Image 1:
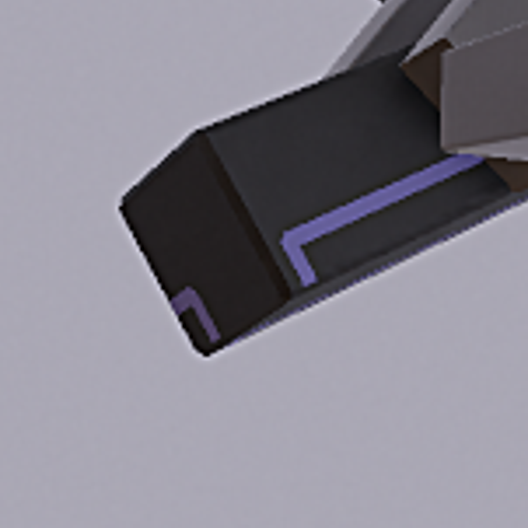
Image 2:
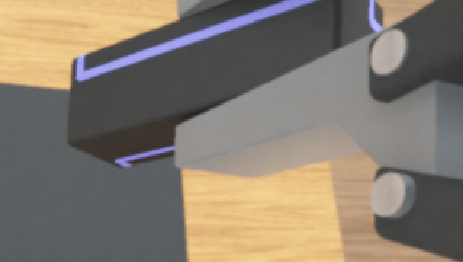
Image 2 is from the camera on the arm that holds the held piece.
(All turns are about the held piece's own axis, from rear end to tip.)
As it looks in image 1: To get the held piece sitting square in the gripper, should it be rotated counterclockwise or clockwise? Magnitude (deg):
Clockwise, 5 deg
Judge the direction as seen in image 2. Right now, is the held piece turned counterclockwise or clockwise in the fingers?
Clockwise
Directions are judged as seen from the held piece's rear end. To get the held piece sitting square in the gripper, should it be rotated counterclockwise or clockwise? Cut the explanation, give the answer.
Counterclockwise
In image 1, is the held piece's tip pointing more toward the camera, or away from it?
Toward
